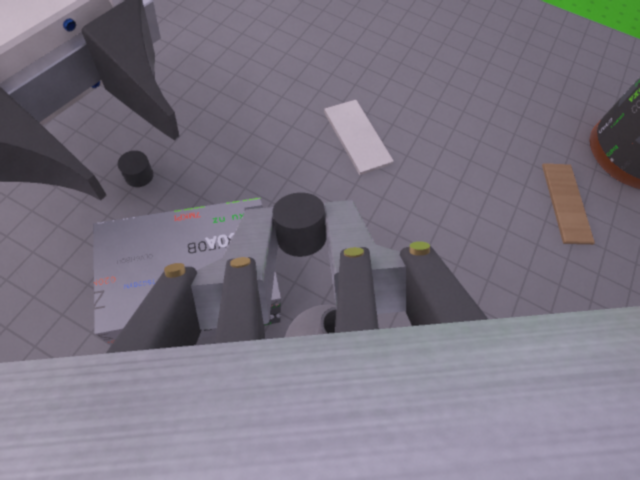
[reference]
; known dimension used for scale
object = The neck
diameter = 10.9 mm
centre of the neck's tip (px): (337, 323)
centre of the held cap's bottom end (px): (302, 238)
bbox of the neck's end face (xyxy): [320, 306, 355, 341]
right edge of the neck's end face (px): (355, 327)
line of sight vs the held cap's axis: 44°
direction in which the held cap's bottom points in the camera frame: [0.06, 0.69, 0.72]
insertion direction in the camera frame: [-0.07, 0.46, 0.89]
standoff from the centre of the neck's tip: 4 mm
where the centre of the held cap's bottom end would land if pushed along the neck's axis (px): (301, 244)
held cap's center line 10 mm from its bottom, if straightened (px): (303, 223)
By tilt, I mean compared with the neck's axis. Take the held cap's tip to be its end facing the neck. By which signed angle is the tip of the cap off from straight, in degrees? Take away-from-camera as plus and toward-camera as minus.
-15°
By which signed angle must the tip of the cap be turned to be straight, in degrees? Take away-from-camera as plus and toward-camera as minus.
+15°
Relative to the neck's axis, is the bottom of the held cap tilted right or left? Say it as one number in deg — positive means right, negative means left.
11
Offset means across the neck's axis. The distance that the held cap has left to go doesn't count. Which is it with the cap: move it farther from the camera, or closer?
Move it closer to the camera, 24 mm.
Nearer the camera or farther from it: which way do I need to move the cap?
Nearer the camera.
